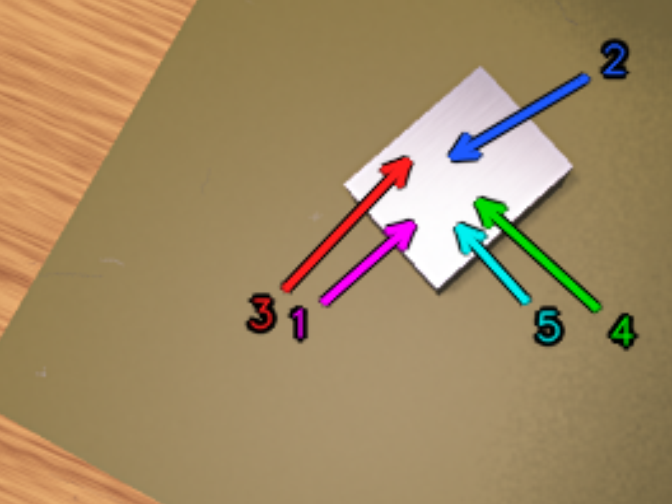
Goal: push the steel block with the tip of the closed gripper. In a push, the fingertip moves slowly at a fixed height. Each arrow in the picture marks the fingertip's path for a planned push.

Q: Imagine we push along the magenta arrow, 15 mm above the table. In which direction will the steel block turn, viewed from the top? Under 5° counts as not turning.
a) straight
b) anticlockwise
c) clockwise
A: a
